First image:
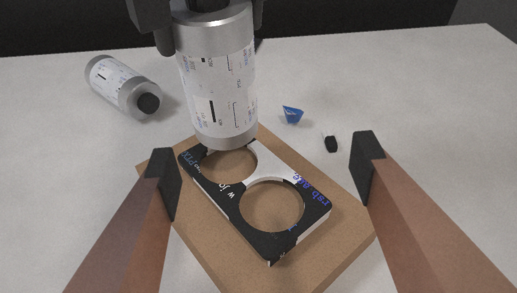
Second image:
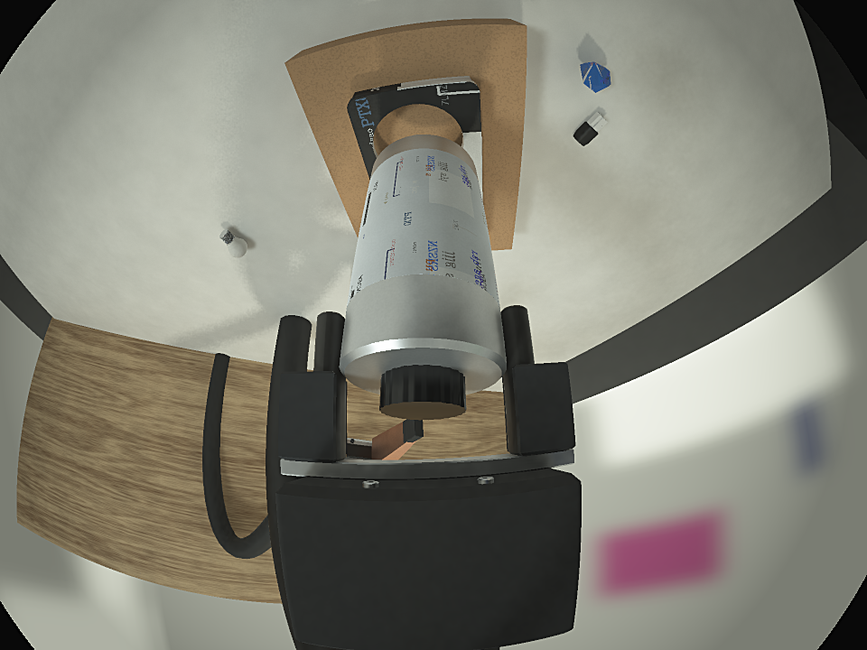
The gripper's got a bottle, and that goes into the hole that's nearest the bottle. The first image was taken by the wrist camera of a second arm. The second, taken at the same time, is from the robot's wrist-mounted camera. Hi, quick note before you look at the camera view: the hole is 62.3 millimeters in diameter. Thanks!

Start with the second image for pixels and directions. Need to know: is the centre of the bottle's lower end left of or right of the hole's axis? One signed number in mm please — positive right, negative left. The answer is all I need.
2.7
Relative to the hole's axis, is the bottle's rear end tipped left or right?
Left
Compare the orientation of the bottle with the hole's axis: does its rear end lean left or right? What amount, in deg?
2.0° left
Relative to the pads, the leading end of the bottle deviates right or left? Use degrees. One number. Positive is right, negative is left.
2.0
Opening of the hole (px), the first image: (228, 160)
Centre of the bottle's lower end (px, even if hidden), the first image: (226, 128)
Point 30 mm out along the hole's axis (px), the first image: (226, 140)
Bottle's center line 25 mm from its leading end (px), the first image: (223, 108)
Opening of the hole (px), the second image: (418, 144)
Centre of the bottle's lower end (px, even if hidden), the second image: (424, 177)
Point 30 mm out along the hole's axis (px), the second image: (419, 166)
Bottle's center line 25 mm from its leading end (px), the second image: (423, 204)
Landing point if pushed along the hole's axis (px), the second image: (422, 142)
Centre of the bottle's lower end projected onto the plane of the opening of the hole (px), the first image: (230, 159)
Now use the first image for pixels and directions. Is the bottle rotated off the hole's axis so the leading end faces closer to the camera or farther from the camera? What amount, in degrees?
1.1° farther
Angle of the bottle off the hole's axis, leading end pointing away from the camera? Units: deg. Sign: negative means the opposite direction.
1.1
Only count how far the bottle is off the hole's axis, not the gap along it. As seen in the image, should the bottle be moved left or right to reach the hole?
Left
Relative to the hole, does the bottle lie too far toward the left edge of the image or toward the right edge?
It lies too far toward the right edge.
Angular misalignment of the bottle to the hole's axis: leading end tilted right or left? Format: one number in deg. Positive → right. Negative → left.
1.7
